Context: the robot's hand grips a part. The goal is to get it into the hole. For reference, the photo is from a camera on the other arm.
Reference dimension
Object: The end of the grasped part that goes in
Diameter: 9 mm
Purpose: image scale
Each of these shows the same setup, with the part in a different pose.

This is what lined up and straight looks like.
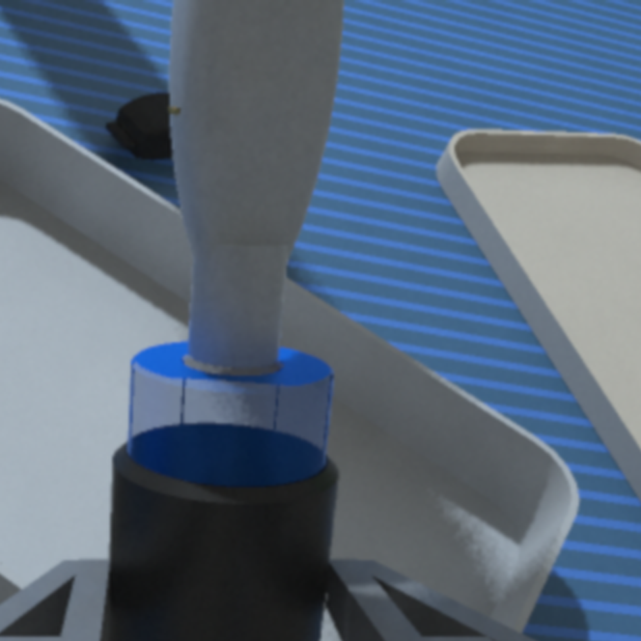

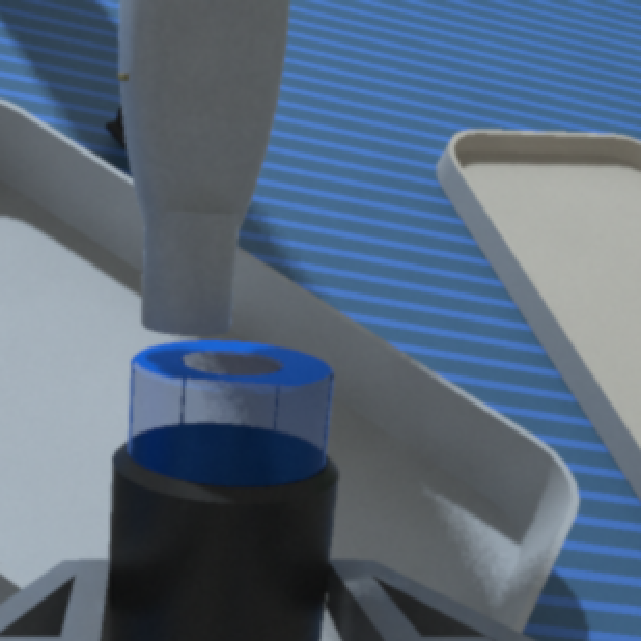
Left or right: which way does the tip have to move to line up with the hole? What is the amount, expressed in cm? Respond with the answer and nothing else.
Right, 0.5 cm
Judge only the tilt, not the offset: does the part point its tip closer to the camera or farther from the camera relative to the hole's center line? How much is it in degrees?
Closer, 1°
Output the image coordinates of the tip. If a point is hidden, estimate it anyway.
(185, 327)

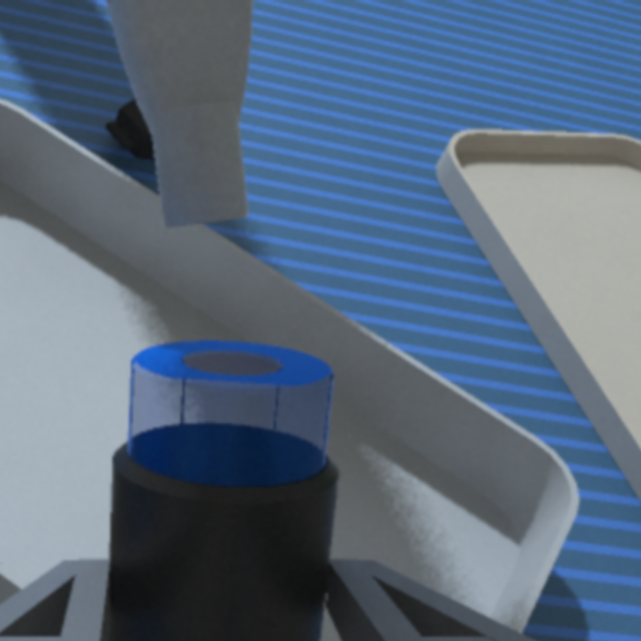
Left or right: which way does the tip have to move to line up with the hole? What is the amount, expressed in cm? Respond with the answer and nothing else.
Right, 0.4 cm
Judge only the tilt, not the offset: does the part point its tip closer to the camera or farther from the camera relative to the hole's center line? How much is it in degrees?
Closer, 6°
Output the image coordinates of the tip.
(206, 222)

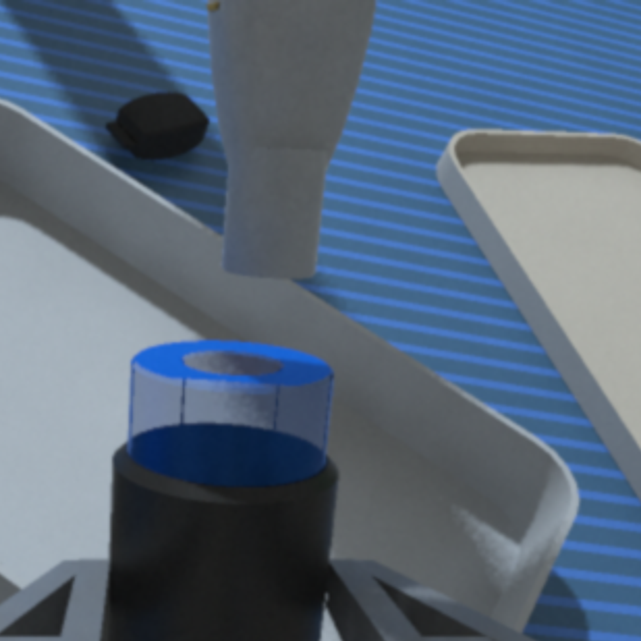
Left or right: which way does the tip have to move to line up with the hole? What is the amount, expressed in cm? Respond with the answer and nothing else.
Left, 0.3 cm
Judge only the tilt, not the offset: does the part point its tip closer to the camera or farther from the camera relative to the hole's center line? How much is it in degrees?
Closer, 2°
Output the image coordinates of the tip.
(268, 272)

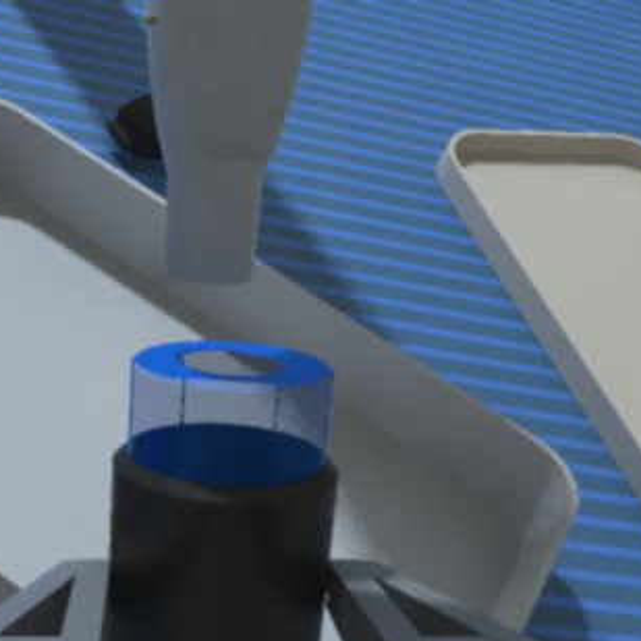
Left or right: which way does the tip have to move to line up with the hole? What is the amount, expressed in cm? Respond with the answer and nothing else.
Right, 0.3 cm
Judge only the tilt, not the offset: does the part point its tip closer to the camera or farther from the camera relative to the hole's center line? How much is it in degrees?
0°
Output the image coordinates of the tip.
(206, 276)

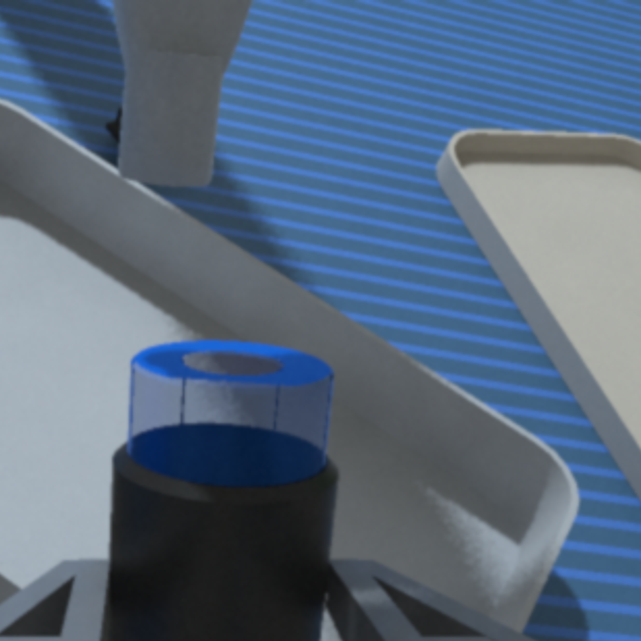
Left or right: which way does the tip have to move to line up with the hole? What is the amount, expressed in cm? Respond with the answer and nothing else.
Right, 0.8 cm
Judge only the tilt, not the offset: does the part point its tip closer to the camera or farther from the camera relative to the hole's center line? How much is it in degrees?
Farther, 2°
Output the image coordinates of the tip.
(164, 179)

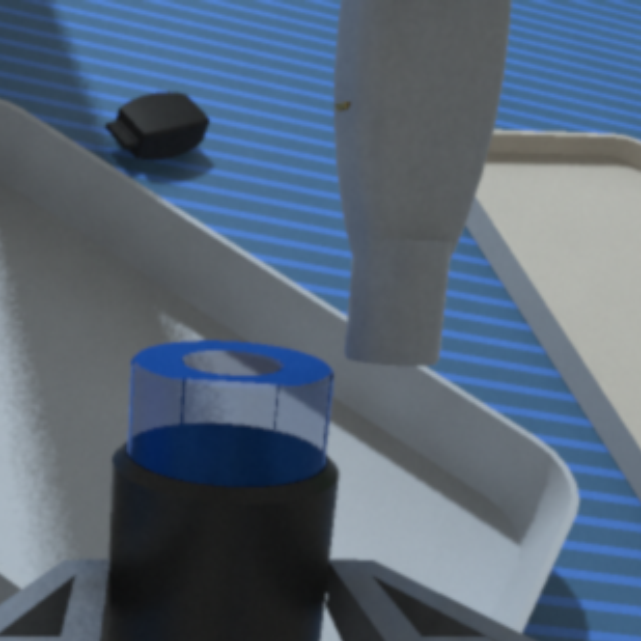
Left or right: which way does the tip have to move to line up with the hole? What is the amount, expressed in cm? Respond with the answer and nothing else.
Left, 1.5 cm
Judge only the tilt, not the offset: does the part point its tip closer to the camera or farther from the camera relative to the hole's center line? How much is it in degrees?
Closer, 7°
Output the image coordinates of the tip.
(390, 360)

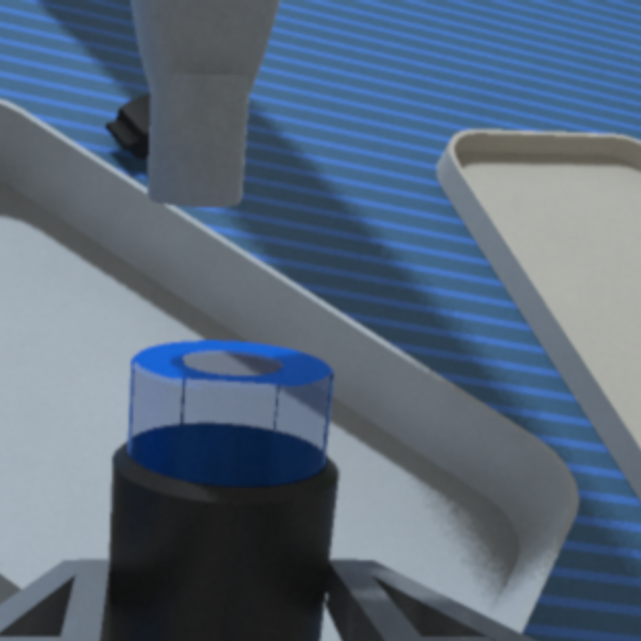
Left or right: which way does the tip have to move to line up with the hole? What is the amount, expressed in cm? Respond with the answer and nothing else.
Right, 0.5 cm
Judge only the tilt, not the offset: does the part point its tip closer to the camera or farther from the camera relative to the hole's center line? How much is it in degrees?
Farther, 2°
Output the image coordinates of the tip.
(194, 200)
